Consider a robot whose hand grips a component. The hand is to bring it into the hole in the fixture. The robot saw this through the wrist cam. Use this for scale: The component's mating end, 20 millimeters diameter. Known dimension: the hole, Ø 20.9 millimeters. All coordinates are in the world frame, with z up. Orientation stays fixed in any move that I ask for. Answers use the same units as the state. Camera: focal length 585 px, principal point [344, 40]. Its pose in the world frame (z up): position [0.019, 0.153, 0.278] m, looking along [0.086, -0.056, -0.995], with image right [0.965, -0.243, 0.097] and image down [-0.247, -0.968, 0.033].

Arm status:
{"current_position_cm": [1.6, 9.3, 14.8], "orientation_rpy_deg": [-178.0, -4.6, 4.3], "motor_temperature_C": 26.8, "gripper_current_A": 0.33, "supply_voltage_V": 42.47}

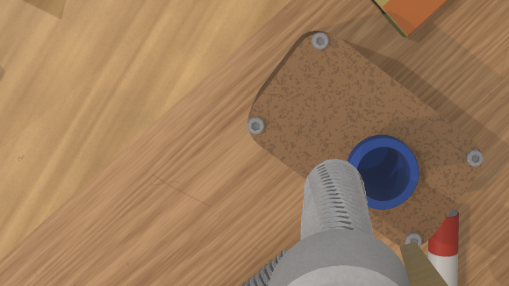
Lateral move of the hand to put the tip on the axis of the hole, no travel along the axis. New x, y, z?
[3.6, 8.5, 14.8]
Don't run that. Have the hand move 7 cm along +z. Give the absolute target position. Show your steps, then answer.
Now at [1.6, 9.3, 14.8]
Move by [0.0, 0.0, 7.0]
x: 1.6 + 0.0 = 1.6
y: 9.3 + 0.0 = 9.3
z: 14.8 + 7.0 = 21.8
Answer: [1.6, 9.3, 21.8]
